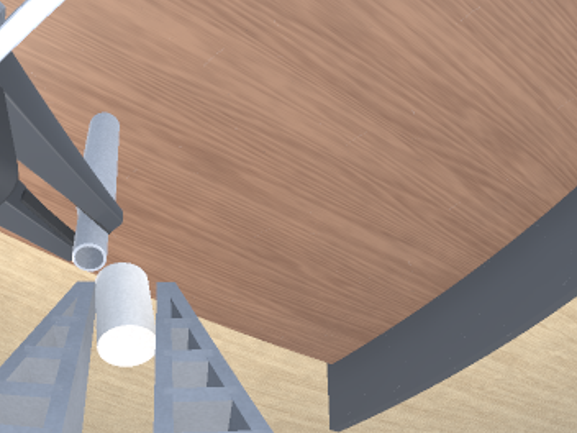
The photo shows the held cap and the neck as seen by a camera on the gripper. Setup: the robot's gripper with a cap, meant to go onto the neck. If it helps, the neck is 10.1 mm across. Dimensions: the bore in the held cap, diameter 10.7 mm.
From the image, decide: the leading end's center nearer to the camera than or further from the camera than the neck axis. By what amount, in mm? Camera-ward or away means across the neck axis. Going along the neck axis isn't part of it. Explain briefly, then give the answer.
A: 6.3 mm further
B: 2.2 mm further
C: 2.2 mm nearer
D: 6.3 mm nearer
Leading end at (121, 282), neck at (89, 258)
Gap along the axis ≈ 18.0 mm
Pushed straight on, it lands at (122, 242)
Its miss has a component of 17.9 px nearer to the camera
Scale that way ≈ 2.83 px/mm
Offset = 17.9 / 2.83 = 6.3 mm
=> D
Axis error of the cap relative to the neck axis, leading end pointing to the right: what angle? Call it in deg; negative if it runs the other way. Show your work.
Leading end at (121, 282)
20 mm back along its center line: (127, 338)
If it were straight, that would be at (120, 338)
The difference has a component of 6.5 px to the right
At about 4.49 px/mm, that's 6.5 / 4.49 = 1.4 mm
Its tail end leans asin(1.4 / 20) = 4° that way, so its leading end points to the left
=> -4
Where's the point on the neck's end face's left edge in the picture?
(71, 256)
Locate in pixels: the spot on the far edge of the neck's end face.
(88, 271)
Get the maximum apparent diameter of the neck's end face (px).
35 px
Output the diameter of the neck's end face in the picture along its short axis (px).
28 px
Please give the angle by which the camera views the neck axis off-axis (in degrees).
37°
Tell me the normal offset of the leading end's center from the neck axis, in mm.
11.0 mm
